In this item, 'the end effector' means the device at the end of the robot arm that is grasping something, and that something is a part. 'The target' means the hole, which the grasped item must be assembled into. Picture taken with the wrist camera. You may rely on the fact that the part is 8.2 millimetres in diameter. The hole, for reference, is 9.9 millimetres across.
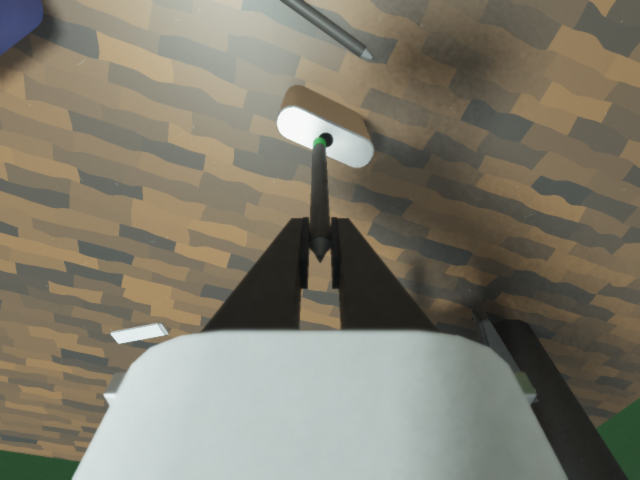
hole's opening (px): (325, 140)
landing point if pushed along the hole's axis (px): (319, 142)
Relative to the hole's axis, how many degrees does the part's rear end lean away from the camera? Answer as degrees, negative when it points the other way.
0
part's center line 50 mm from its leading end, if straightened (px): (319, 175)
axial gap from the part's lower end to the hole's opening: 1 mm
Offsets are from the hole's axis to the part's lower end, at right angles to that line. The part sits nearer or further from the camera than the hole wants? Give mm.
Further, 2 mm.
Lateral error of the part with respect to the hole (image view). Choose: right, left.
Left
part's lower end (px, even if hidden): (319, 143)
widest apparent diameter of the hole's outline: 16 px
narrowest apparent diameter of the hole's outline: 15 px
